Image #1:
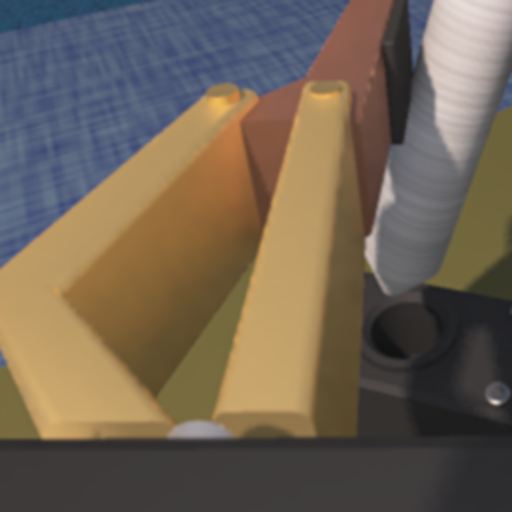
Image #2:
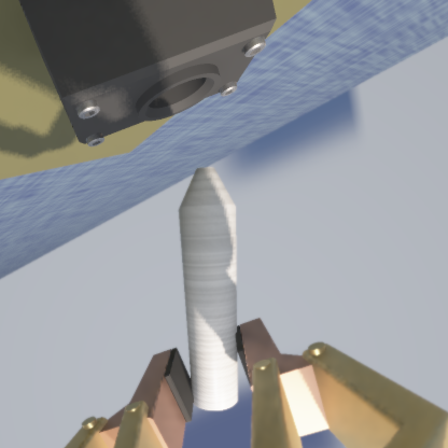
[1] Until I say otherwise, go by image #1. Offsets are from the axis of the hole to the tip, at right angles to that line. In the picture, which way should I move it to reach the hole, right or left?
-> right
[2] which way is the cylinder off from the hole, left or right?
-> left
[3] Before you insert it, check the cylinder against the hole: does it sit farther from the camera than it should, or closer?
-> Closer
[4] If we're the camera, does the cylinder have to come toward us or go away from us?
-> away from us
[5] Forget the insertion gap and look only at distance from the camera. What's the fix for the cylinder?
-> Move it away from the camera.
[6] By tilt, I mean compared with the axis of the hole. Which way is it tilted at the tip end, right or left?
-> left
